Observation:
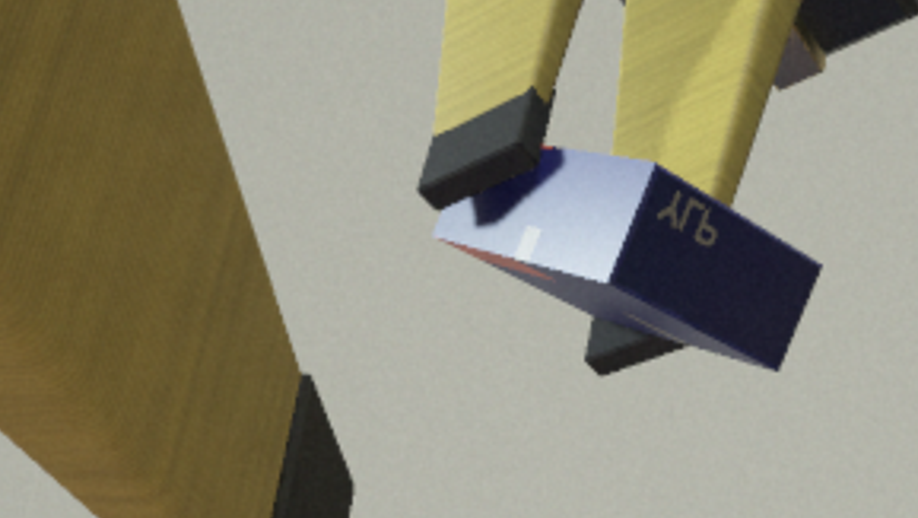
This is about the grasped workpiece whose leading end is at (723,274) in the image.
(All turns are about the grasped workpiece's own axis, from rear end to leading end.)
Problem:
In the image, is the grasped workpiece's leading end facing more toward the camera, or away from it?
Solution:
Toward
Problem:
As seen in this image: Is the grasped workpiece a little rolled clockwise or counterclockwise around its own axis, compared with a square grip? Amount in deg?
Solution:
Counterclockwise, 17°
